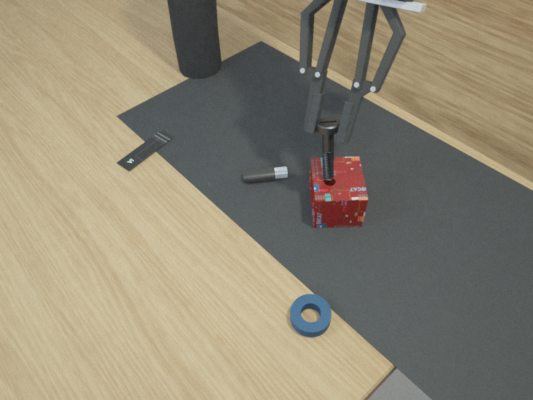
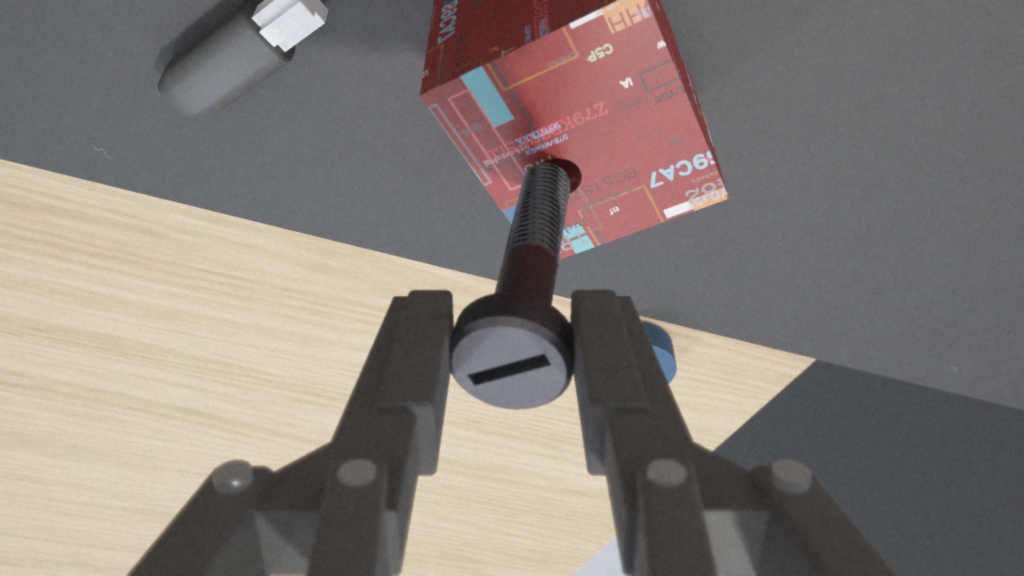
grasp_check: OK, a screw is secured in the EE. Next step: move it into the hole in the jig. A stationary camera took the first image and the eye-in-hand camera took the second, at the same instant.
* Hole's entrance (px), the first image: (329, 181)
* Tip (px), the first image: (328, 177)
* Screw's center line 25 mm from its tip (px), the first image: (328, 157)
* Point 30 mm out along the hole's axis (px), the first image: (332, 161)
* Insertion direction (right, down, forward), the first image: [0.04, 0.64, 0.77]
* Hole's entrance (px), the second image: (556, 178)
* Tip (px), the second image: (546, 183)
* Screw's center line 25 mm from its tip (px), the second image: (534, 241)
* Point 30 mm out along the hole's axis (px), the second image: (562, 264)
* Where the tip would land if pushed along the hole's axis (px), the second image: (546, 173)
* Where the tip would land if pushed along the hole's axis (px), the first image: (327, 179)

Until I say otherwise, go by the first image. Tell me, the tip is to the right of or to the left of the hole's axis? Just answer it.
Left

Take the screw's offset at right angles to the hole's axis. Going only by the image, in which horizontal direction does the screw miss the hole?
Leftward

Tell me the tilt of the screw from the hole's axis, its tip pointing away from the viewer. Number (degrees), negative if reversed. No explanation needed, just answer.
-11

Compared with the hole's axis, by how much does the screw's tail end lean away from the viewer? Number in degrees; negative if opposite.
11

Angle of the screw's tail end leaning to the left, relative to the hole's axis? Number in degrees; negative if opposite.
5

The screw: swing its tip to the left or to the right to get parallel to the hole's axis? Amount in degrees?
5° left

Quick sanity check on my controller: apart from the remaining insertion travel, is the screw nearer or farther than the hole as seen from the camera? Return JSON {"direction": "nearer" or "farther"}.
{"direction": "farther"}

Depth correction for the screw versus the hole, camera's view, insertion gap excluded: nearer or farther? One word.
nearer
